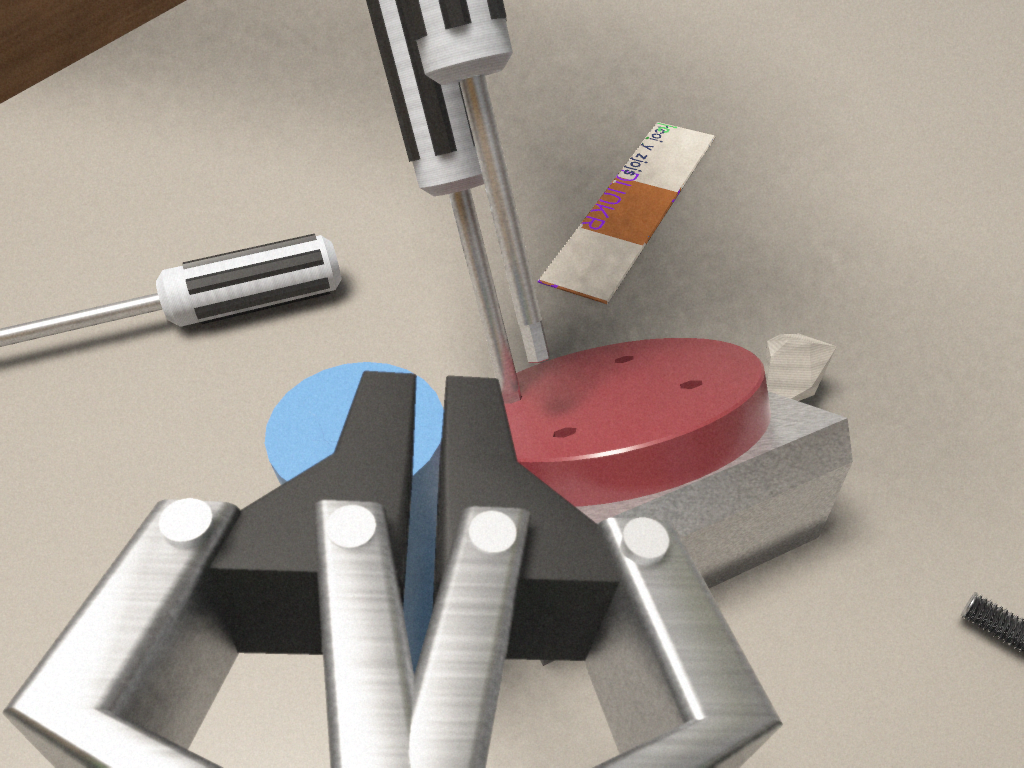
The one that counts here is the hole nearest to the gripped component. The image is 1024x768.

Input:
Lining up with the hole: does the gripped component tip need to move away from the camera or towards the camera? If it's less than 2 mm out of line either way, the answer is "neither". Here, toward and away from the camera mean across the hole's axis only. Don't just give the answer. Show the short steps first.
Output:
Leading end at (539, 359), hole at (564, 432)
Gap along the axis ≈ 17.9 mm
Pushed straight in, it lands at (554, 425)
Its miss has a component of 9.0 px away from the camera
Scale that way ≈ 1.45 px/mm
Offset = 9.0 / 1.45 = 6.2 mm
Answer: towards
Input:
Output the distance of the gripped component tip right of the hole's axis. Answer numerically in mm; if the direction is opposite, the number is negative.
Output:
-2.0
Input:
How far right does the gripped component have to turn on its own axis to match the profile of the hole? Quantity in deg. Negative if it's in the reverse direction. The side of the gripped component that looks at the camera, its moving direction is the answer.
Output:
-1
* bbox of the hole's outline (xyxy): [553, 427, 576, 437]
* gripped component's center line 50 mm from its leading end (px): (491, 157)
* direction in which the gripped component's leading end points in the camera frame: [0.23, 0.93, 0.30]
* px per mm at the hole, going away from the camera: 1.5
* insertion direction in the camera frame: [0.23, 0.93, 0.30]
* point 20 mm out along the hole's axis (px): (547, 356)
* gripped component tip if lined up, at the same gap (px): (548, 364)
